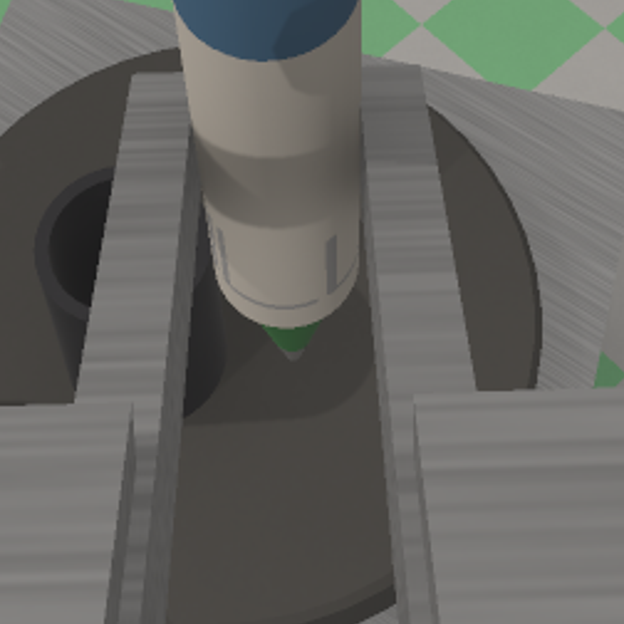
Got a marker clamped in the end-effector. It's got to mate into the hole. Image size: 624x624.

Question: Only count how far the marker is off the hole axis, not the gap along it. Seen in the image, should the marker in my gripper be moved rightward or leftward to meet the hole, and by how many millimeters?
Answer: Leftward, 15 mm
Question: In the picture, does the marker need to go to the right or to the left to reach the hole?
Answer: It needs to go to the left.
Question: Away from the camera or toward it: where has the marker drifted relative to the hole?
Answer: Toward it
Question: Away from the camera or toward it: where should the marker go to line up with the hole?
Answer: Away from it
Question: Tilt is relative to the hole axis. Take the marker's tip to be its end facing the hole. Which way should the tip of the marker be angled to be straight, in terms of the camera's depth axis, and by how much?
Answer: Toward the camera, 5°
